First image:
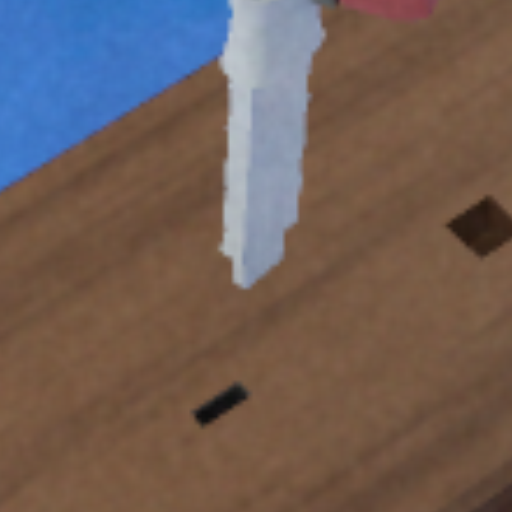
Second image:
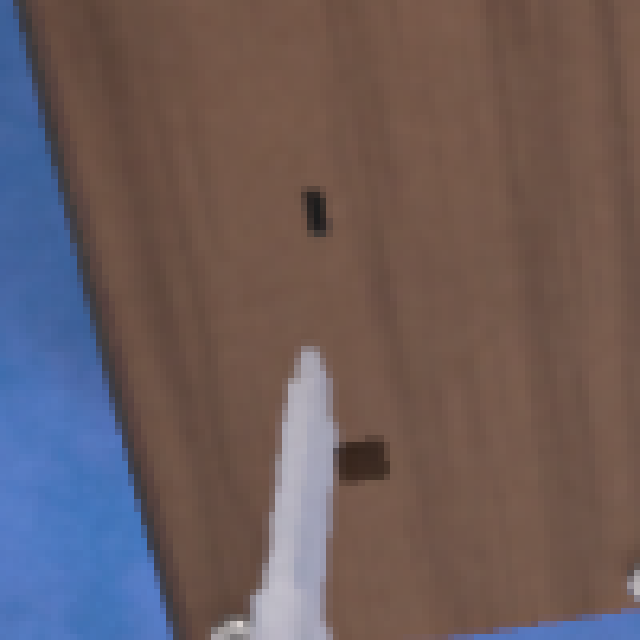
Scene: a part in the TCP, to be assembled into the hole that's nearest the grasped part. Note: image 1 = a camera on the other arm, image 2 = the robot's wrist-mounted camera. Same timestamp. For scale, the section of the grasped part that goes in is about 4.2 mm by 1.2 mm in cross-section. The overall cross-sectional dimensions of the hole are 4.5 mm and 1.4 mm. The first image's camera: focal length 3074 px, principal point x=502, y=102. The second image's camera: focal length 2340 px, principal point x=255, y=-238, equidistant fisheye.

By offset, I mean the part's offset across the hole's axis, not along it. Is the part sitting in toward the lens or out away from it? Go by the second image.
out
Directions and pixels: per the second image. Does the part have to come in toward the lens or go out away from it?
in
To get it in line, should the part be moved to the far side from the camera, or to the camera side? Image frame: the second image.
To the camera side, 5 mm.
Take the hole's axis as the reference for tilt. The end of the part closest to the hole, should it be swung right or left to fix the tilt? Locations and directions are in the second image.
It should be swung left.
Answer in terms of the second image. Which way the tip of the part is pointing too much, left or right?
It points too much to the right.
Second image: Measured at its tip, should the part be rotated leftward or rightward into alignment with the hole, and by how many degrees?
Leftward, 5°
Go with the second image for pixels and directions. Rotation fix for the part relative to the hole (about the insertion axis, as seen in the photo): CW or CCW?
CW
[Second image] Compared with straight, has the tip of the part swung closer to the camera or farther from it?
closer
